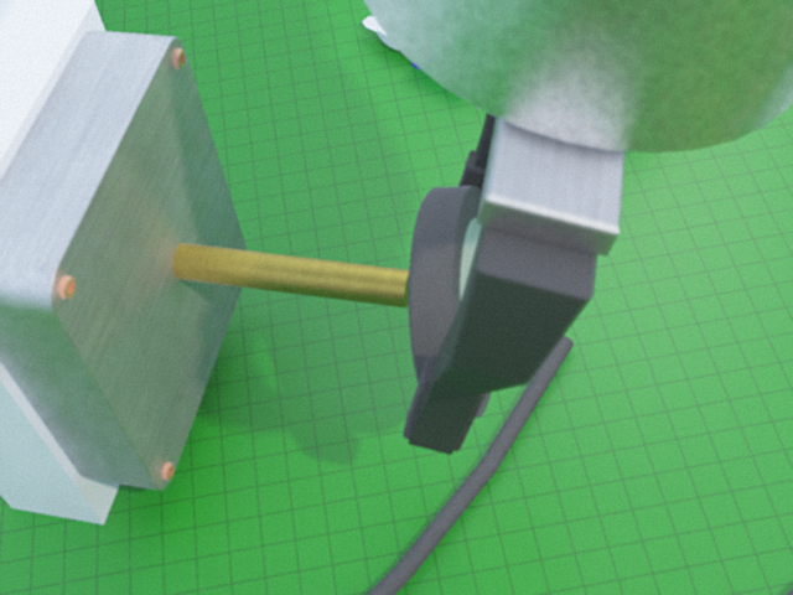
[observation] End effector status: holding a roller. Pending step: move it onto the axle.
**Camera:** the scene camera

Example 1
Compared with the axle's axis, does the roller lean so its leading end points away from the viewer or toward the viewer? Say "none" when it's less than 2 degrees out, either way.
away

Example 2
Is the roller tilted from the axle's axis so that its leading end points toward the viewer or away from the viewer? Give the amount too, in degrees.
5 degrees away

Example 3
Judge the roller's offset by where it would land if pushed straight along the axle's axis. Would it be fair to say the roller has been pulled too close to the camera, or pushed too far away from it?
pulled

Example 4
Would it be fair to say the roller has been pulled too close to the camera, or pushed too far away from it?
pulled

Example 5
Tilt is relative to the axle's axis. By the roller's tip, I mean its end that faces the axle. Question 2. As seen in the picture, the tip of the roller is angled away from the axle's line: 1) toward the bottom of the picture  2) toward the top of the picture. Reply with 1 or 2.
1
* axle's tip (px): (408,289)
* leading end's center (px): (437,302)
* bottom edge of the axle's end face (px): (405,308)
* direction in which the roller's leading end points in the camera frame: [-0.96, 0.01, 0.28]
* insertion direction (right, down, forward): [-0.97, -0.12, 0.20]
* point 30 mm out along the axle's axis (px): (537,305)
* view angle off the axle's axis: 80 degrees
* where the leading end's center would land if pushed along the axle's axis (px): (402,298)
